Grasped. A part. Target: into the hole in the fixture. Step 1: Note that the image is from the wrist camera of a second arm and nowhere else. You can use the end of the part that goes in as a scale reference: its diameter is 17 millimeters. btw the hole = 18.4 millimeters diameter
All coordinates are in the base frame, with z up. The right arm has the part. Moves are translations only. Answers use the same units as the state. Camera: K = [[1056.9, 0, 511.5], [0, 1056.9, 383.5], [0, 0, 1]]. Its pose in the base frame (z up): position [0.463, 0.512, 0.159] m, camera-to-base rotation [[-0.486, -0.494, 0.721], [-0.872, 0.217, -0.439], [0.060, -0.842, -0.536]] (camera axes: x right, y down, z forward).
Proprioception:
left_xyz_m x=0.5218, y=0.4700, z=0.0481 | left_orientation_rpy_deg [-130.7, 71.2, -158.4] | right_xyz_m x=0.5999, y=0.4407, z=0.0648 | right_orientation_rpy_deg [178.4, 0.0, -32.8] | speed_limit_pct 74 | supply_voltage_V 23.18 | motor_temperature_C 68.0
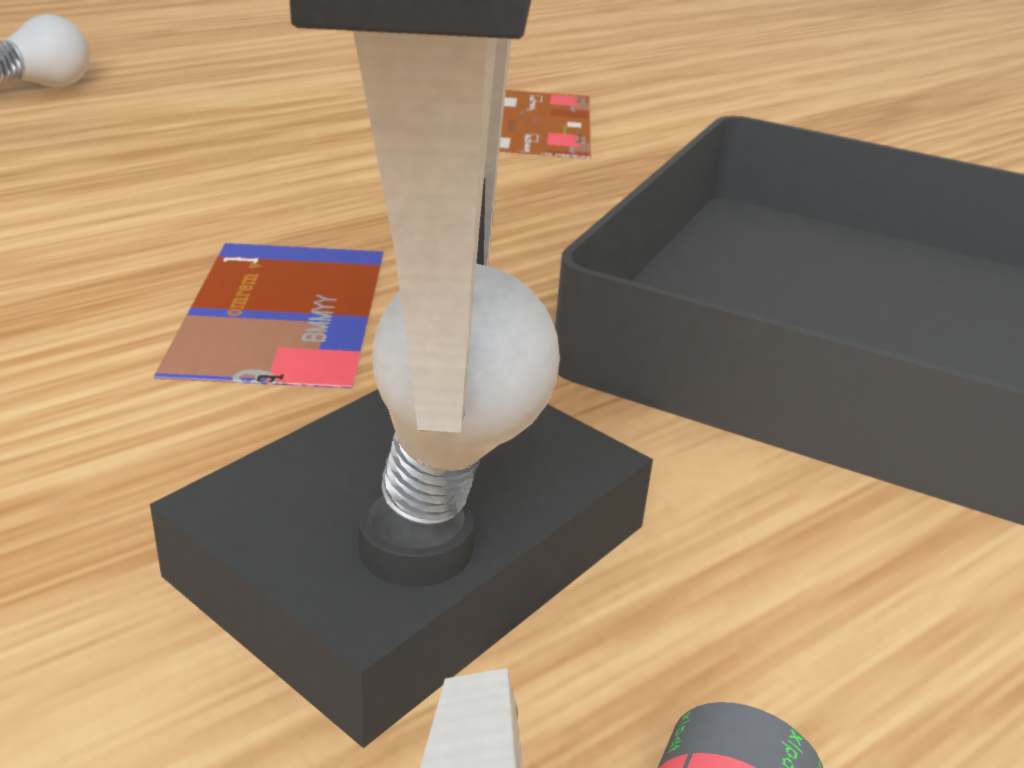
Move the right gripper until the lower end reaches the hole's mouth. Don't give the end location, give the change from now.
x=-0.0023, y=0.0024, z=-0.0035
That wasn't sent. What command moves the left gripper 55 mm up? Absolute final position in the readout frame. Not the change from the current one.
x=0.5218, y=0.4700, z=0.1031
